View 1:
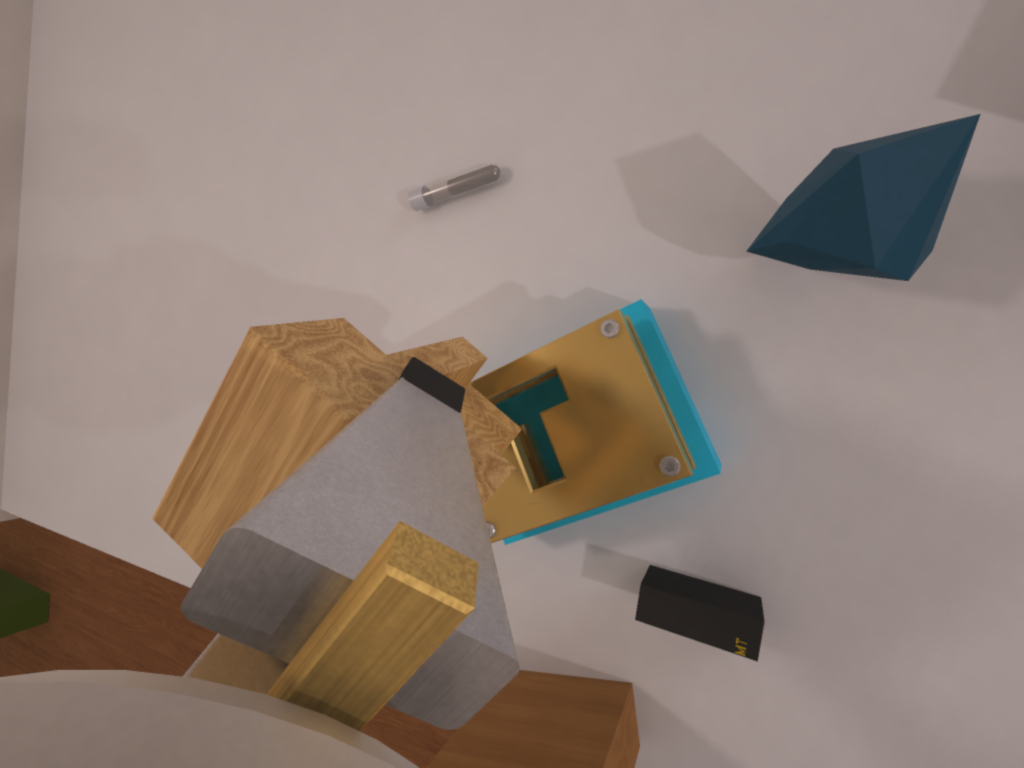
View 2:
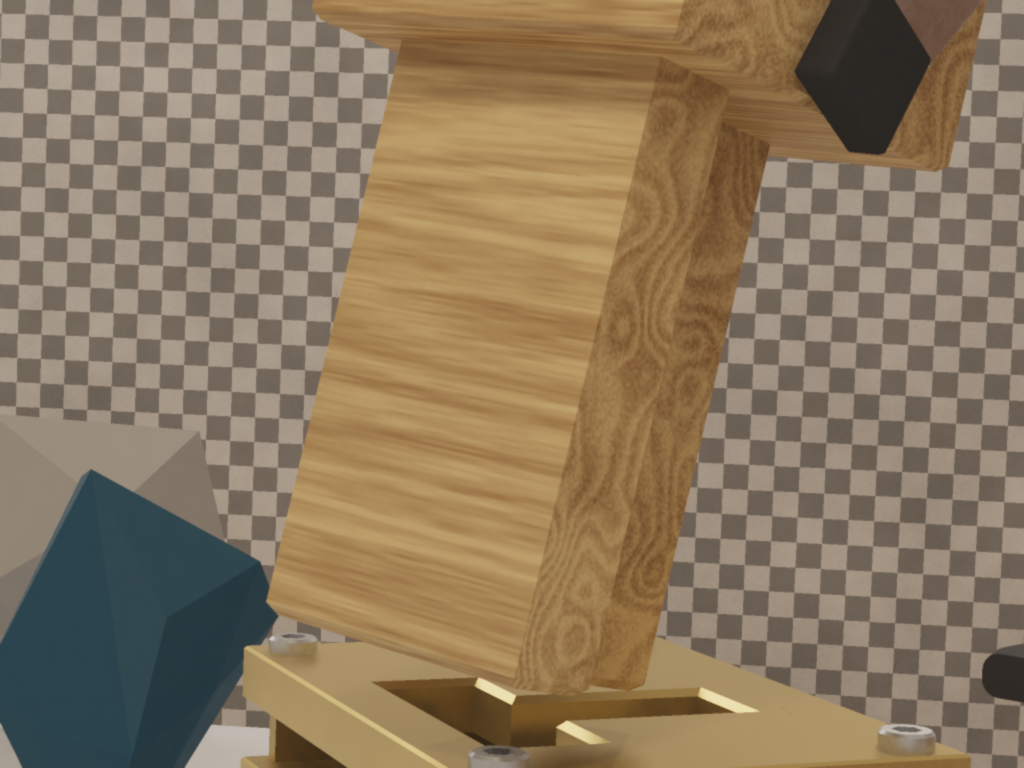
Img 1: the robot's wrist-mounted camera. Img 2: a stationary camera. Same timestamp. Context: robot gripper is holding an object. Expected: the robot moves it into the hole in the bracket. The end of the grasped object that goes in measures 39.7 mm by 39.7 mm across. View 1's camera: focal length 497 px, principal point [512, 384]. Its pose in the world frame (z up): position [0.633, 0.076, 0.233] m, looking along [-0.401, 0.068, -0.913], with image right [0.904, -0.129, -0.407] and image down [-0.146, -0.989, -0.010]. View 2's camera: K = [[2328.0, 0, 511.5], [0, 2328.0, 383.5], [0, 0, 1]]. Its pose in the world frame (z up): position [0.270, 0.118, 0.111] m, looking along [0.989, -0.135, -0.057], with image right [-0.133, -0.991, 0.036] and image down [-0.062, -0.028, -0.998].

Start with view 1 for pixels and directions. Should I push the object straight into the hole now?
Not yet. Tilt the object's rear end 12° toward the top of the picture and 4° further from the camera, pivoting on its tip. Turn it 25° clockwise, as seen from its rear end. Move the object 14 mm toward the bottom of the picture and 18 mm nearer to the camera. Then guide it straight in.
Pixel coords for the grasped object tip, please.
[473, 407]
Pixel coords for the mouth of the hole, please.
[528, 435]
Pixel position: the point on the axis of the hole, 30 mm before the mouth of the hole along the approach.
[495, 443]
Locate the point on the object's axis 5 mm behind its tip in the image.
[469, 410]
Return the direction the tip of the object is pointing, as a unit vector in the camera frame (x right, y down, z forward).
[0.30, -0.18, 0.93]
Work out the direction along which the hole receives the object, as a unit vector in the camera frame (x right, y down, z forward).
[0.41, 0.01, 0.91]
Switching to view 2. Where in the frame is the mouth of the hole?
[582, 706]
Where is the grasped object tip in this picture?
[496, 665]
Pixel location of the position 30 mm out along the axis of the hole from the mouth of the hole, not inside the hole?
[591, 470]
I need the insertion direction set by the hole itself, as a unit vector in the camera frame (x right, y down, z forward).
[-0.04, 1.00, 0.06]
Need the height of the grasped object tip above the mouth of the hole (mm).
8 mm
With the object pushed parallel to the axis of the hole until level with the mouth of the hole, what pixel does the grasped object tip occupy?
[493, 735]
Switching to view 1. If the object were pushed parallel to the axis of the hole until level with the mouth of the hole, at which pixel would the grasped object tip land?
[483, 407]
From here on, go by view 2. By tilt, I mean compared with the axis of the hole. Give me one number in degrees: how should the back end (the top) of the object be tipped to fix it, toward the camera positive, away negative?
+6°
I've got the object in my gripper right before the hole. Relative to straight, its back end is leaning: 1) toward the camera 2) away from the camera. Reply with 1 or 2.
2
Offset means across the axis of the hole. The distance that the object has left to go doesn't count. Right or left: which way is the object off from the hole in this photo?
It's off to the left.
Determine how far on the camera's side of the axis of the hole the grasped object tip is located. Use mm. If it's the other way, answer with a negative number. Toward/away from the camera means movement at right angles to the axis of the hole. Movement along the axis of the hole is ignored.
20
